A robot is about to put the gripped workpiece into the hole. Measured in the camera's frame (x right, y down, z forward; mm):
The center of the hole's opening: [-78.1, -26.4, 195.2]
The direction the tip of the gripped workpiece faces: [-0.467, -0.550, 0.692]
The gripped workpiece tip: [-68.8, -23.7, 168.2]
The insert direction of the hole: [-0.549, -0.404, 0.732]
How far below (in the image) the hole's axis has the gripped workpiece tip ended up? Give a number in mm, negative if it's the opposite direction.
-11
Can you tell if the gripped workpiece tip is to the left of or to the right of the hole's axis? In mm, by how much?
6 mm left
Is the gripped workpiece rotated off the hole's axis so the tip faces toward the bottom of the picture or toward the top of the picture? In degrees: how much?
8° up
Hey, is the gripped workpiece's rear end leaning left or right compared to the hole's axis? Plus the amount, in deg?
5° left
